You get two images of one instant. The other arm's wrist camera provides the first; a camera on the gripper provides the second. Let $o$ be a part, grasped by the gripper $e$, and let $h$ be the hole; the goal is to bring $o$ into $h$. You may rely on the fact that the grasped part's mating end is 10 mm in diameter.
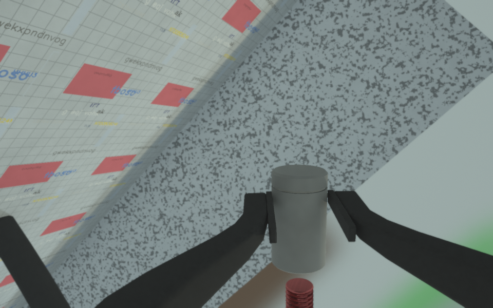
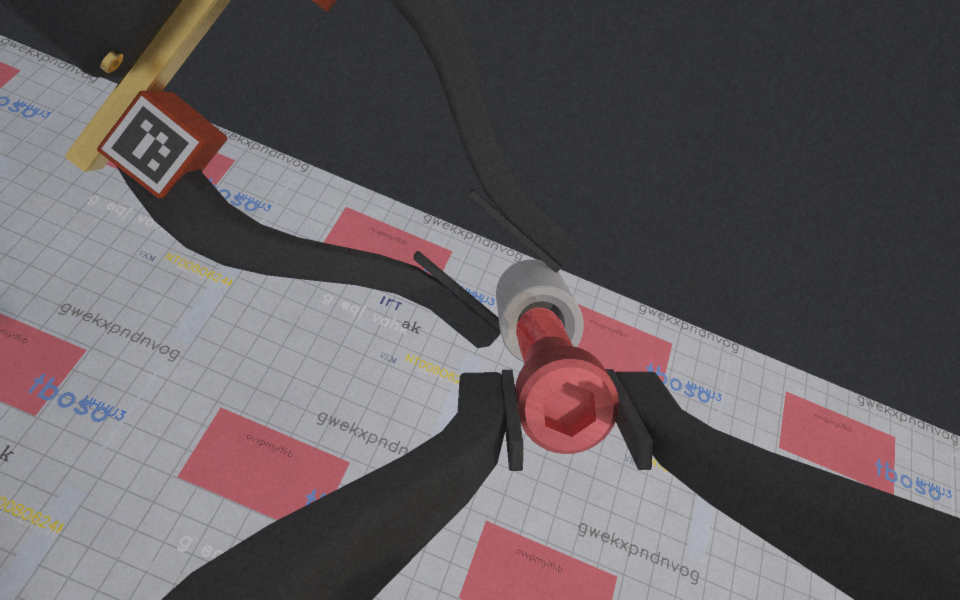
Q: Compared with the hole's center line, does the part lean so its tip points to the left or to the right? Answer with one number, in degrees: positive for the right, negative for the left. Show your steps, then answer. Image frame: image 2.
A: Tip at [538, 329]
30 mm back along its center line: [556, 375]
If it were straight, that would be at [554, 377]
The difference has a component of 2.9 px to the right
At about 5.82 px/mm, that's 2.9 / 5.82 = 0.5 mm
Its tail end leans asin(0.5 / 30) = 1° that way, so its tip points to the left
Answer: -1
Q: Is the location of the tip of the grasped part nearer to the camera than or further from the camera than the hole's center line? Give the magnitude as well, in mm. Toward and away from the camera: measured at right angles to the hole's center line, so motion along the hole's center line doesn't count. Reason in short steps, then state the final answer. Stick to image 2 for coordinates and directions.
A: Image 2: tip at [538, 329], hole at [542, 326]
Image 1: tip at [299, 284], hole at [298, 261]
Let g be the gap along the axis, d the offset away from image 2's camera, and s the offset to the right in image 2
s ≈ -0.8 mm
In image 2 it looks 0.3 mm out along the axis: 0.29 g + 0.96 d + 0.01 s = 0.3
In image 1 it looks 7.8 mm out along the axis: 0.9 g - 0.35 d - 0.27 s = 7.8
Solving: g = 7.7 mm, d = -2.0 mm
Answer: nearer, 2.0 mm
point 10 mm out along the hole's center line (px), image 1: [297, 287]
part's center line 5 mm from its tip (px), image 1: [299, 297]
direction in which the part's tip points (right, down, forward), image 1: [-0.03, -0.98, -0.18]
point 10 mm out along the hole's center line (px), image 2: [546, 339]
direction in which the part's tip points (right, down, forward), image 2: [-0.02, -0.23, 0.97]
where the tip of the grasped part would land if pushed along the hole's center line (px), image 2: [535, 319]
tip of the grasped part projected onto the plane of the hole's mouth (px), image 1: [299, 264]
